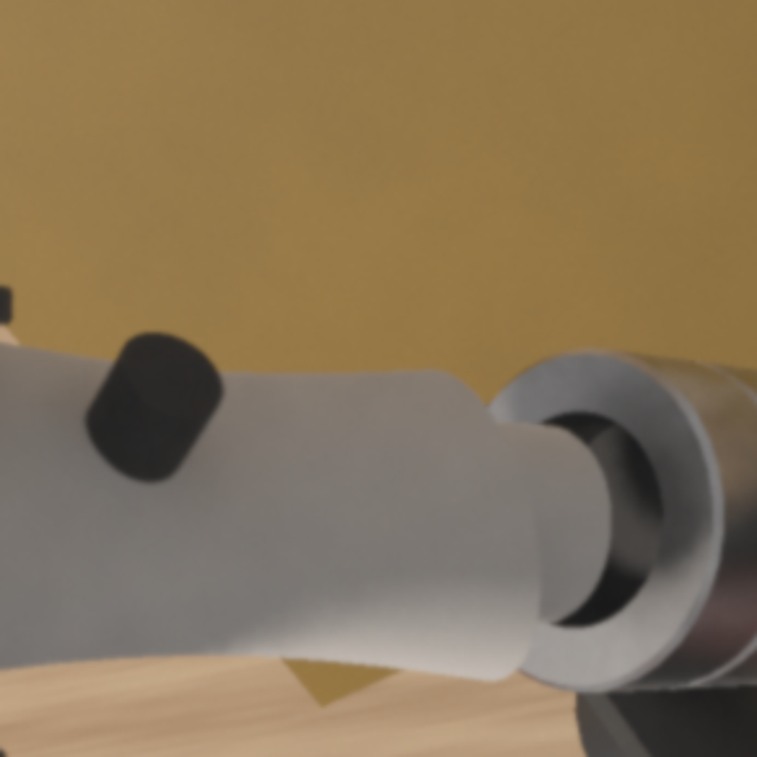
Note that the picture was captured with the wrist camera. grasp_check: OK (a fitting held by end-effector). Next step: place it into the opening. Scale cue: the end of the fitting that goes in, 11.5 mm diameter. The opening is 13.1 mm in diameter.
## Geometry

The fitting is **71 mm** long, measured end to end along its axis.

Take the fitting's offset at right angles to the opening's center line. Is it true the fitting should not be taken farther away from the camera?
No
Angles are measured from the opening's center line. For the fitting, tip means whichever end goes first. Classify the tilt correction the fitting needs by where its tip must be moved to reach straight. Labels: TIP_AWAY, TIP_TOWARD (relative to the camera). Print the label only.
TIP_AWAY
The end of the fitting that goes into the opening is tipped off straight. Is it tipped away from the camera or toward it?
toward
